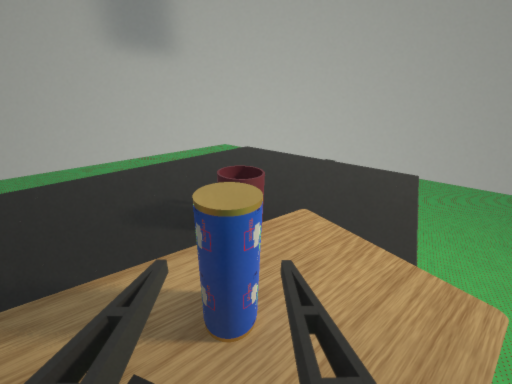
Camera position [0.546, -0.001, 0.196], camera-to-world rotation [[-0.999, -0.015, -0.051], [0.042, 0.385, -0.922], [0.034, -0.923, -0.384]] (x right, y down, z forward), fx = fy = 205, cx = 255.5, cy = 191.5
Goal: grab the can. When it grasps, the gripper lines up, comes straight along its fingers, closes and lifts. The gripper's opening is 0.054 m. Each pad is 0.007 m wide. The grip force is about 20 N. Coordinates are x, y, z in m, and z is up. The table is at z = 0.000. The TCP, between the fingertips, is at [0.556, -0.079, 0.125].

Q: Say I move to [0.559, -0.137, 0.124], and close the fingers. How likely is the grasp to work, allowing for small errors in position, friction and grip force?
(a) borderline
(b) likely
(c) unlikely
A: a

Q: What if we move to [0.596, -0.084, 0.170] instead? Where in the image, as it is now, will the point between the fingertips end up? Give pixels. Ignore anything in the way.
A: [124, 171]

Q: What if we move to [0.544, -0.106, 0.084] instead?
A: [246, 285]

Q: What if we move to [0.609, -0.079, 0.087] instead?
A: [127, 321]

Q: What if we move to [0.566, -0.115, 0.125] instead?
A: [214, 224]

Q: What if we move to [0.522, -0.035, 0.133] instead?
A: [331, 354]

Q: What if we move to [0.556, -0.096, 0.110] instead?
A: [228, 265]

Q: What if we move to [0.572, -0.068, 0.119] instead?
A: [184, 295]
